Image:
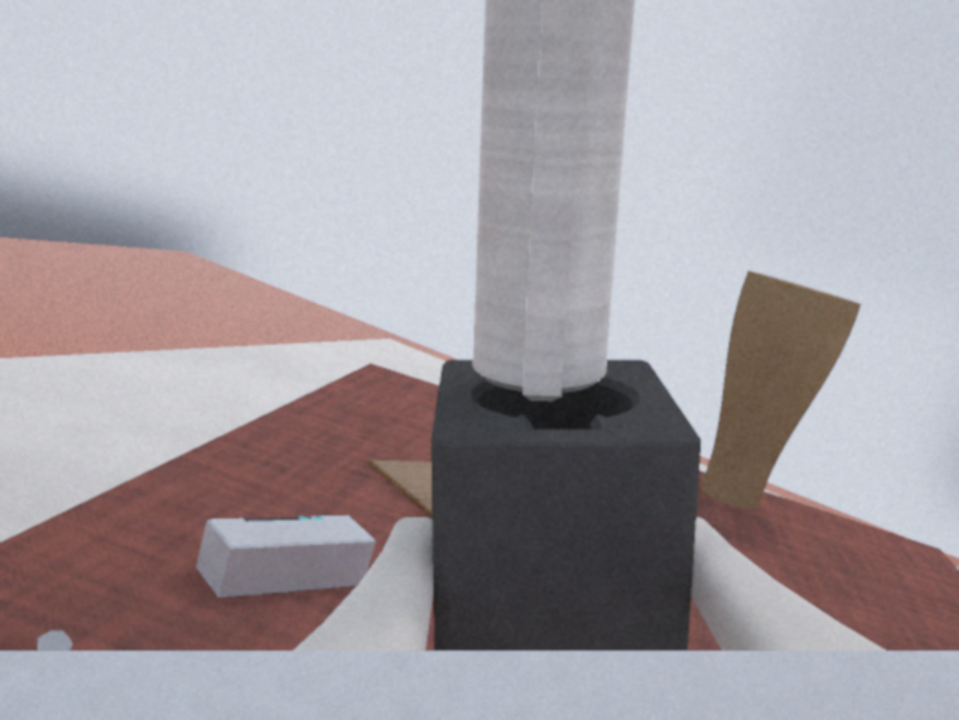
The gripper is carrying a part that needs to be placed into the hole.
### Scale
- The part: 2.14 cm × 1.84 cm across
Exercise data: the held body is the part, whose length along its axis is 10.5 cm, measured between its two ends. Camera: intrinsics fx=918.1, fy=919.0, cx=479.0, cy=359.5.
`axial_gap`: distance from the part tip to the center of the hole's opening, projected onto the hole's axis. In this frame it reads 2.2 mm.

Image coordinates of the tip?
(538, 373)
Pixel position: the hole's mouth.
(555, 394)
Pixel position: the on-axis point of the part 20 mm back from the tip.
(546, 229)
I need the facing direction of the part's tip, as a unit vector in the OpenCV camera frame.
[-0.03, 0.95, 0.30]
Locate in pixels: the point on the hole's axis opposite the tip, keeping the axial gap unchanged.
(555, 378)
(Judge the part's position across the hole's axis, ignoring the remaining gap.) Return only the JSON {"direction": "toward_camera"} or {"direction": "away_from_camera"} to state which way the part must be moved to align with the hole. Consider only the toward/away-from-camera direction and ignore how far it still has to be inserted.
{"direction": "toward_camera"}
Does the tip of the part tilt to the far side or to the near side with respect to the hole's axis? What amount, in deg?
2.1° to the far side
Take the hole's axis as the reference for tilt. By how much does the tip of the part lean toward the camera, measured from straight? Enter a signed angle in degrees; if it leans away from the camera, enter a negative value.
-2.1°
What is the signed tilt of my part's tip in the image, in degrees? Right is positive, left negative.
-2.1°
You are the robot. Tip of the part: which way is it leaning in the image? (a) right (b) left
b
